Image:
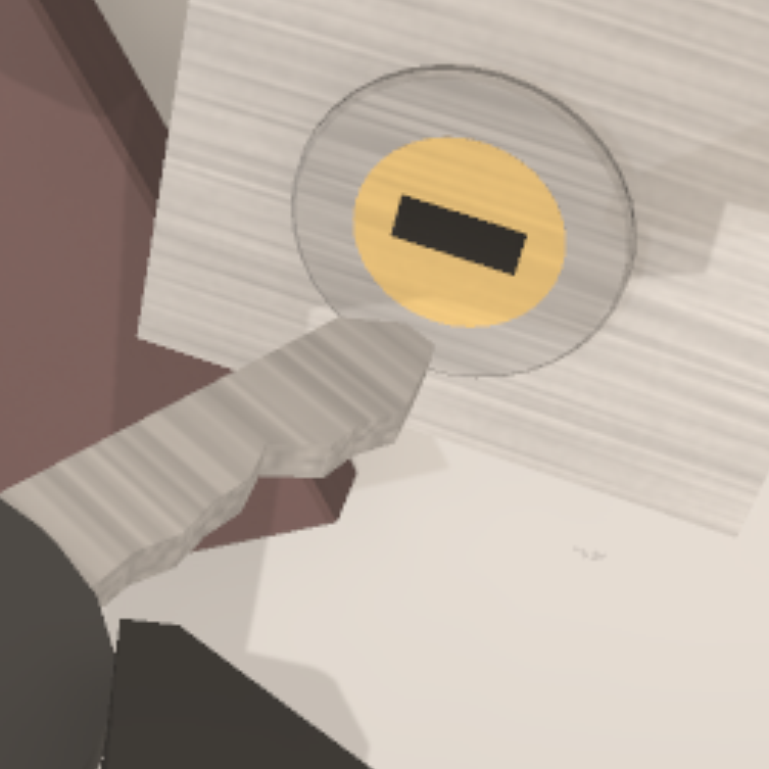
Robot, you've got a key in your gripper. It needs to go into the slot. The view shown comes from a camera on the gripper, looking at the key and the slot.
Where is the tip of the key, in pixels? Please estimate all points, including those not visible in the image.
x=415, y=350

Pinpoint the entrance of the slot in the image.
x=458, y=234

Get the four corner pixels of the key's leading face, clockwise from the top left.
x=406, y=323, x=435, y=344, x=424, y=377, x=396, y=356

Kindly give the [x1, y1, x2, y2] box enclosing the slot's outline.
[390, 193, 527, 275]

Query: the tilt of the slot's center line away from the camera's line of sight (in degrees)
32 deg

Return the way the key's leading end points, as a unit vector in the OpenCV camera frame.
[0.76, -0.36, 0.54]

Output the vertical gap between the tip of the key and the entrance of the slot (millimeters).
11 mm

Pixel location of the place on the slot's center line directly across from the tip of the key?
x=421, y=332

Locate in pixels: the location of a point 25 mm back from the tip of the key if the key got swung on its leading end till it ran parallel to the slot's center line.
x=290, y=659

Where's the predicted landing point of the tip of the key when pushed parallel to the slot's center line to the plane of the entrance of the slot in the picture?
x=453, y=252

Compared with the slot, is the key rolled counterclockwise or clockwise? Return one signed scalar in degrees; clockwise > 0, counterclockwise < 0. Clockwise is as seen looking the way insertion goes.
+1

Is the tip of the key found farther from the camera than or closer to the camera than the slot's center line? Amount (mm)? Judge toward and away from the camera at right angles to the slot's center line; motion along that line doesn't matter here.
Farther, 1 mm

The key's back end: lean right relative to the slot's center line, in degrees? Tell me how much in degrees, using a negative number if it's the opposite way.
-27
